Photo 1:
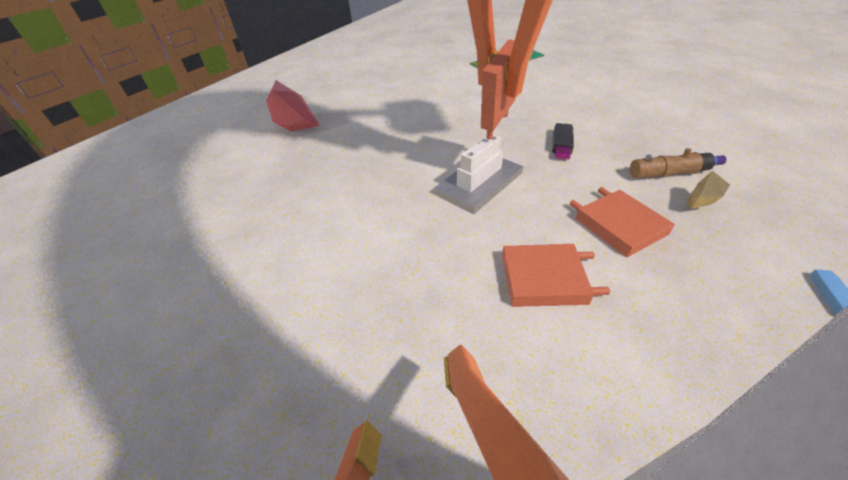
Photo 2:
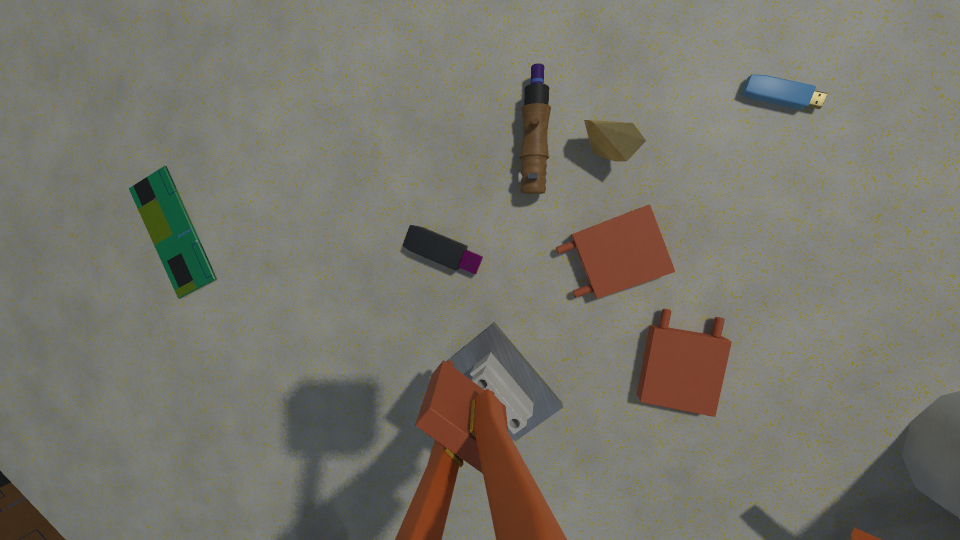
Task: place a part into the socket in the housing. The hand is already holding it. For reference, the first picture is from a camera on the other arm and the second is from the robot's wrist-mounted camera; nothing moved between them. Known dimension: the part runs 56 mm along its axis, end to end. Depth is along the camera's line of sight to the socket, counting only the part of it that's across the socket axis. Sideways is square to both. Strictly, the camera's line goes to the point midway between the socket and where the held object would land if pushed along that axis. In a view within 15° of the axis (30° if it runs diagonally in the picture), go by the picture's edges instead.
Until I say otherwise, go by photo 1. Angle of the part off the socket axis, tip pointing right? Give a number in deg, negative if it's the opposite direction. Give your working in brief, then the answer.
Tip at (497, 126)
50 mm back along its center line: (502, 64)
If it were straight, that would be at (503, 58)
The difference has a component of 1.0 px left
At about 1.53 px/mm, that's 1.0 / 1.53 = 0.7 mm
Its tail end leans asin(0.7 / 50) = 1° that way, so its tip points right
So: 1

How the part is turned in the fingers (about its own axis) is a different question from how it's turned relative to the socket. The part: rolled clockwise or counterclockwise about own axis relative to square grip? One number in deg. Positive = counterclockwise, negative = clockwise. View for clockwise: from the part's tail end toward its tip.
11

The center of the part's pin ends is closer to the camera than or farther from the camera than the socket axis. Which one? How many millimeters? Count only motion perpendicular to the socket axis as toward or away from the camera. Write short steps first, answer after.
Photo 1: tip at (497, 126), socket at (481, 145)
Photo 2: tip at (470, 379), socket at (498, 404)
Let g be the gap along the axis, d the offset away from photo 1's camera, and s the offset to the right in photo 1
s ≈ 10.7 mm
In photo 1 it looks 14.2 mm out along the axis: 0.86 g + 0.51 d - 0.01 s = 14.2
In photo 2 it looks -18.3 mm across the axis (right is positive): -1.0 d + 0.03 s = -18.3
Solving: g = 5.6 mm, d = 18.6 mm
So: farther, 18.6 mm

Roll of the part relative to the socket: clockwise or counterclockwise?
counterclockwise

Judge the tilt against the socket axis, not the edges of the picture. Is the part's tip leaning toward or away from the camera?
It's leaning away from the camera.

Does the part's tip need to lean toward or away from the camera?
It needs to lean toward the camera.

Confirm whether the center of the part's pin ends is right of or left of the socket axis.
right

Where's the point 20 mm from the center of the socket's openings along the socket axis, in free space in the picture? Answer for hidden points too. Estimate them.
(483, 120)

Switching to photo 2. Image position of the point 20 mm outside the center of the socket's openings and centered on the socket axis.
(492, 422)

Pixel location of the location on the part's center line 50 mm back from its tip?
(464, 436)

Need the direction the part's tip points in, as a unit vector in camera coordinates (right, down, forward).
[0.02, -0.16, 0.99]

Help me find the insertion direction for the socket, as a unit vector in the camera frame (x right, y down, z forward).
[0.18, -0.09, 0.98]

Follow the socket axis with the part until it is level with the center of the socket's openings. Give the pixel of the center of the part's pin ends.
(472, 375)

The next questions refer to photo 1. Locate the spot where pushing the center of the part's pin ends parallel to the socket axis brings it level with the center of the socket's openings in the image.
(496, 133)
